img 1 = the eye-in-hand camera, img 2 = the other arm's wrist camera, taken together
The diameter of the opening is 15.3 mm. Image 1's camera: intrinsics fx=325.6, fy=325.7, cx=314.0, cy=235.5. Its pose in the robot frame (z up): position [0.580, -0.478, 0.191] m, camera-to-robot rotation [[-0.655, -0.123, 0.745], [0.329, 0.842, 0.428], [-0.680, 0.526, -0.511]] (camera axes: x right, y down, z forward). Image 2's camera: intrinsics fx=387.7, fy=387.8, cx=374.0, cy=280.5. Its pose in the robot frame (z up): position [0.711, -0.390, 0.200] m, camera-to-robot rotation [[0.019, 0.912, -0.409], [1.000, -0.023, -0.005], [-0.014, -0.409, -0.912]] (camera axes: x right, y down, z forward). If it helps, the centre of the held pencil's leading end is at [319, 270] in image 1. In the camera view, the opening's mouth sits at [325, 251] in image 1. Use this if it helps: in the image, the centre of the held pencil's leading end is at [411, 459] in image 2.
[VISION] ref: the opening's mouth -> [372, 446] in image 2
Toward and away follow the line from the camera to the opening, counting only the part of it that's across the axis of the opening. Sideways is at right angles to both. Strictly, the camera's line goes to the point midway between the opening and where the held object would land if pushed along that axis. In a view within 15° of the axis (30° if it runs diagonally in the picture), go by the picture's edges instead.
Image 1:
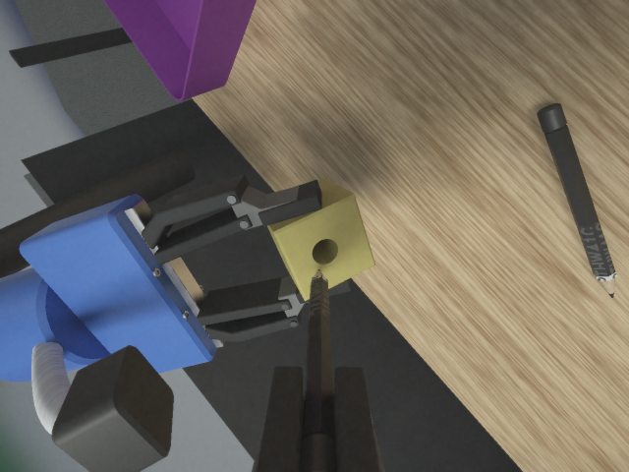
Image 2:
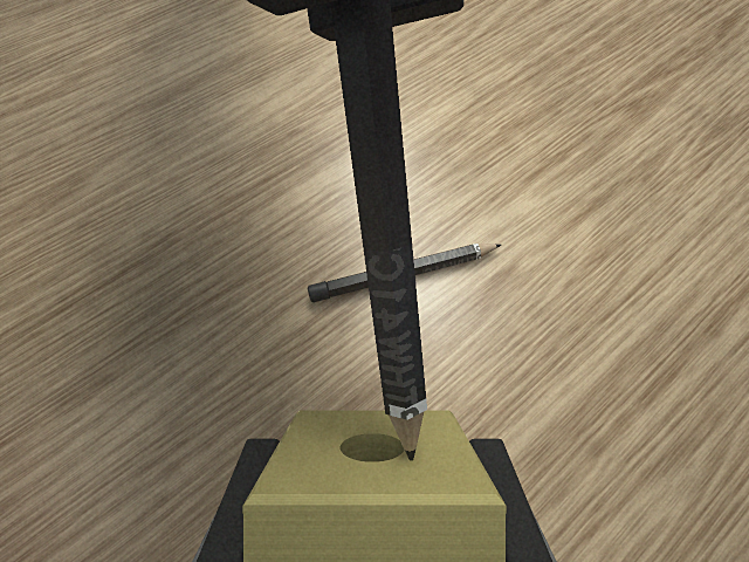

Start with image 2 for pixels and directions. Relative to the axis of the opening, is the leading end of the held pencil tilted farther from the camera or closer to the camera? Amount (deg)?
farther, 18°

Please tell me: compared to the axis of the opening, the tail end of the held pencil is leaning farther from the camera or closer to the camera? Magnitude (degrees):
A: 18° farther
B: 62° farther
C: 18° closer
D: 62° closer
C

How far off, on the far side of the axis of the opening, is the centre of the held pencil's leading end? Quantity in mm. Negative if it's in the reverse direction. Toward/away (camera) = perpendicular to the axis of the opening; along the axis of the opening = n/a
-7

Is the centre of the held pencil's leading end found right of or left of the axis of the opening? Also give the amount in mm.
right, 9 mm

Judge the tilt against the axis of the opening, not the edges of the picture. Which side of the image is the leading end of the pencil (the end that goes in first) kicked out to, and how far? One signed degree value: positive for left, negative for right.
-6°

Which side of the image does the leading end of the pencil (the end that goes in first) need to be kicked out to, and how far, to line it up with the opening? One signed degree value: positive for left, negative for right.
6°
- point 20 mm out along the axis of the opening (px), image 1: [339, 267]
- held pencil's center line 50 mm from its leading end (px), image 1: [318, 325]
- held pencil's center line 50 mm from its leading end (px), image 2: [386, 235]
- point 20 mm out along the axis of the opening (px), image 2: [372, 362]
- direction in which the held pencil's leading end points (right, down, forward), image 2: [0.12, 0.94, 0.32]
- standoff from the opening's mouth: 0 mm
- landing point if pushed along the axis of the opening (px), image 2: [411, 460]
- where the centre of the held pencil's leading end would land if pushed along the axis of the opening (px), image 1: [319, 269]
